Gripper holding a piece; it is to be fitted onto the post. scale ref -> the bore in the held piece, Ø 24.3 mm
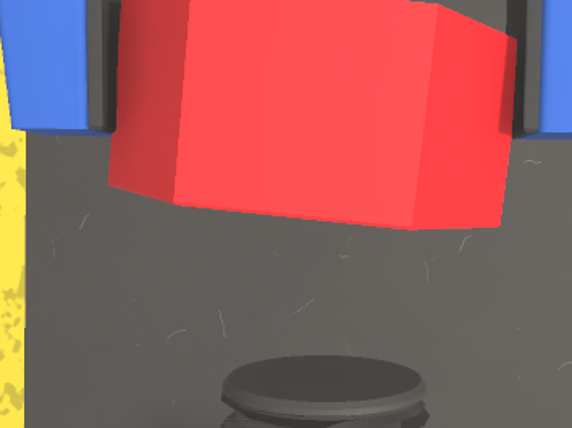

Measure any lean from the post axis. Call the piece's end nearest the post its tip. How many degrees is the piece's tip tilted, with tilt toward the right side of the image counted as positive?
-6°
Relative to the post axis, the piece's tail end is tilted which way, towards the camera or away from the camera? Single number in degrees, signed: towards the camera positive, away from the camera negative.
0
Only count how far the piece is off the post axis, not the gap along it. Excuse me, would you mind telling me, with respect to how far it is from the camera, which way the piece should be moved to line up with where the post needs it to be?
Nearer the camera
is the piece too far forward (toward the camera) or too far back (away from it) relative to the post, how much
too far back, 2.5 mm
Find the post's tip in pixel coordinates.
x=324, y=376
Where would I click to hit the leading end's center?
x=303, y=206
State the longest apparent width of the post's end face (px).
193
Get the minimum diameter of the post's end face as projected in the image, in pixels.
47
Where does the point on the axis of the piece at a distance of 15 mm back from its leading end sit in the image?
x=316, y=71
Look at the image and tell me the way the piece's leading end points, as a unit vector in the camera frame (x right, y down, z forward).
[-0.10, 0.99, 0.14]
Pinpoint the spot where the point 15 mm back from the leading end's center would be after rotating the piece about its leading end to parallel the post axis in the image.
x=303, y=70
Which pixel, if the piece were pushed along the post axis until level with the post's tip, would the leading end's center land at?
x=302, y=370
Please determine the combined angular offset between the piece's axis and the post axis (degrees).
6
